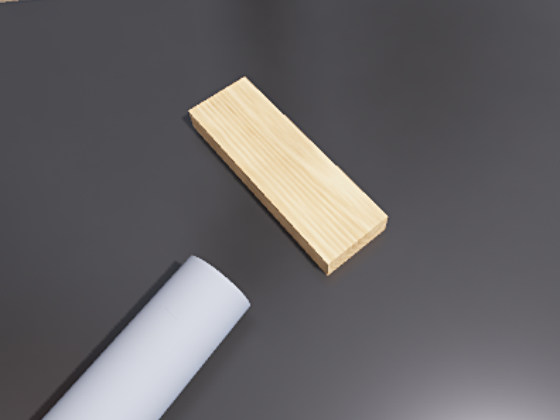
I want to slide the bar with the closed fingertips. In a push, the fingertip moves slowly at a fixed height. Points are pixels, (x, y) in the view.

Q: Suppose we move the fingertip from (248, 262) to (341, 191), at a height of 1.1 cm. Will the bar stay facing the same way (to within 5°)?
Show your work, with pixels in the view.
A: In the view, it goes mostly right.
The center of mass is at (282, 167).
The push's line passes below the center of mass.
Pushing right, below the center of mass, turns it counterclockwise.
Answer: No
